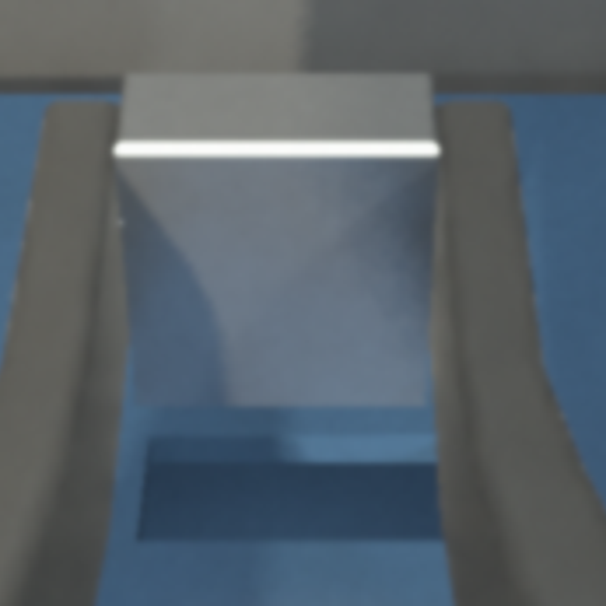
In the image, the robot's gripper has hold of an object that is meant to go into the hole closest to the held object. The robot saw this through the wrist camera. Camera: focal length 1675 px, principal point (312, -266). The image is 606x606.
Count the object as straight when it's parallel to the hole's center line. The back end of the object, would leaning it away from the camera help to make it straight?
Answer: Yes
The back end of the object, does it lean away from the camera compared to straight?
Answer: No
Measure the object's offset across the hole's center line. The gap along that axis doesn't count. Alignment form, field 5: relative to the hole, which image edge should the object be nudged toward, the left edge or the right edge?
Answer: Right edge
